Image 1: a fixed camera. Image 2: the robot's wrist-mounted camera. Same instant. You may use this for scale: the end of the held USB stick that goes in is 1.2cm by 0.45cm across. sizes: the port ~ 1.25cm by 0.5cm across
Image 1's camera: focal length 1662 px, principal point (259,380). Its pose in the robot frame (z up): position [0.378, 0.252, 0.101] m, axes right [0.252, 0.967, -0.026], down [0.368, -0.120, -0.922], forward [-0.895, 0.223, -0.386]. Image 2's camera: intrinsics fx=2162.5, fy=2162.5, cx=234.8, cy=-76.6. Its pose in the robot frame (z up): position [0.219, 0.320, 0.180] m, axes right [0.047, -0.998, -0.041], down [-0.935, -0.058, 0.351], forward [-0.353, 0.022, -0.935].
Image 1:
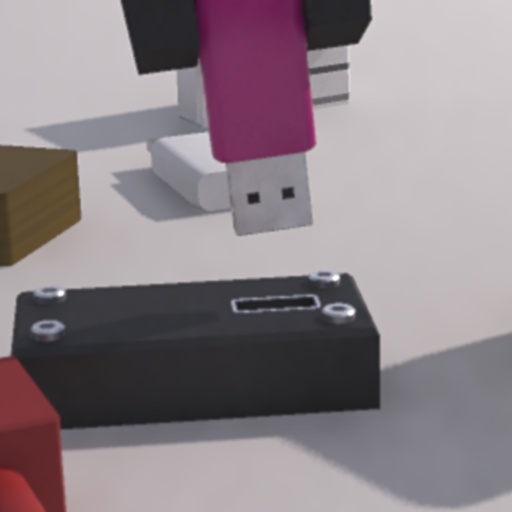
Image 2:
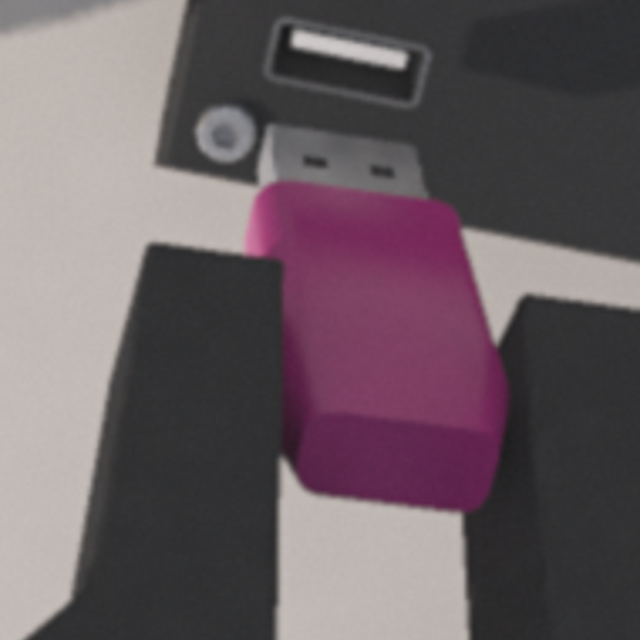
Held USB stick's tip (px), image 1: (273,226)
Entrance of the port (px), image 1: (275,303)
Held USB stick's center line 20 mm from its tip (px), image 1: (258,99)
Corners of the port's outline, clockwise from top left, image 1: (234,300), (313,296), (317,307), (237,311)
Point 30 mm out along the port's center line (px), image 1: (271,112)
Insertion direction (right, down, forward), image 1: [0.03, 0.92, 0.39]
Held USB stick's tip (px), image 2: (336,158)
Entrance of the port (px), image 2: (347,63)
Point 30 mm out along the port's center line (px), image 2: (350,236)
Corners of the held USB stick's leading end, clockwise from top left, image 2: (268,122), (415,144), (403,193), (257,172)
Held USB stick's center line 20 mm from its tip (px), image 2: (362,289)
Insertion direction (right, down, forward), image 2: [0.04, -0.35, 0.94]
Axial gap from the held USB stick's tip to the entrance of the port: 11.4 mm
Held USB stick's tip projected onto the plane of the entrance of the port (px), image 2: (335,97)
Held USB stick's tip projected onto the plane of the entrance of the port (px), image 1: (274,296)
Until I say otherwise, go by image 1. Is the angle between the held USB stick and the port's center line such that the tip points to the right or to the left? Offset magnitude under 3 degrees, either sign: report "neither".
Right
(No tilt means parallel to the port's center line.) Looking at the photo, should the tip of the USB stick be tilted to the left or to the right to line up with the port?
To the left.
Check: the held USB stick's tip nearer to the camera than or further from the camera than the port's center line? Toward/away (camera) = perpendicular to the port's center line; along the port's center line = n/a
Further
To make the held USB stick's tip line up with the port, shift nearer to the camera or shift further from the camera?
Nearer
